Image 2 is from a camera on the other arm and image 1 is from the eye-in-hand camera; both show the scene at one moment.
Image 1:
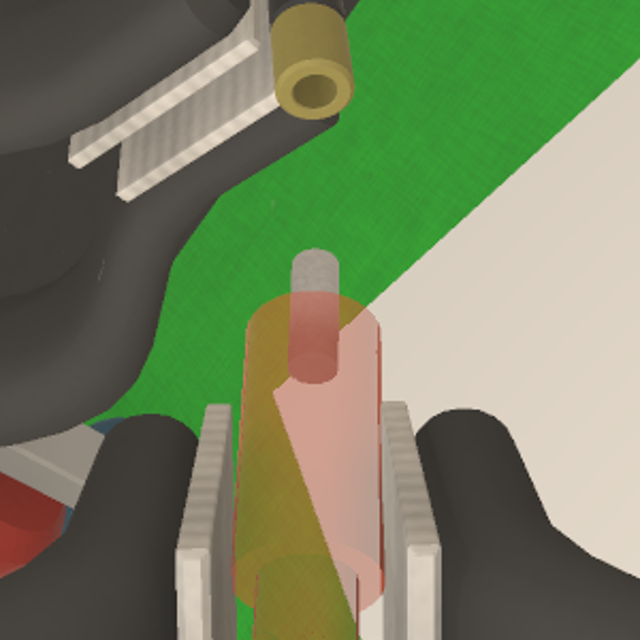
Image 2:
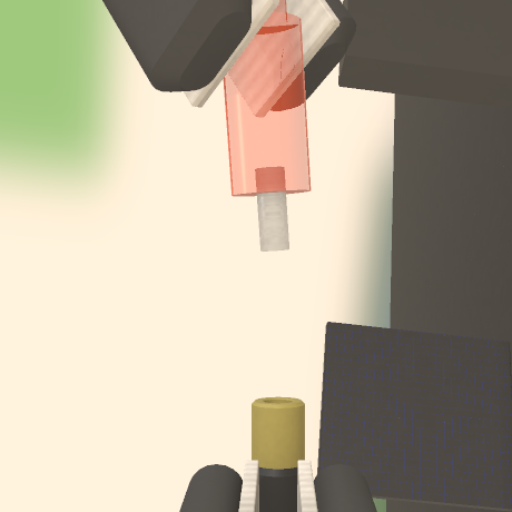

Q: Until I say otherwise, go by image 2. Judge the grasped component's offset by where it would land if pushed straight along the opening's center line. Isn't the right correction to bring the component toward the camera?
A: No
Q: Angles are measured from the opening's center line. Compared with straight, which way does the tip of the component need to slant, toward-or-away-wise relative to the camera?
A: Toward the camera
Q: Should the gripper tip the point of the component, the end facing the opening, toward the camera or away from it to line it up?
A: Toward the camera
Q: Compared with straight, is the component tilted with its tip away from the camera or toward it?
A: It's tilted with its tip away from the camera.
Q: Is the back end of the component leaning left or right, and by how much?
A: Left, 4°
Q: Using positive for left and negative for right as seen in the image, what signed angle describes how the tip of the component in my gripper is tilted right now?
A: -4°
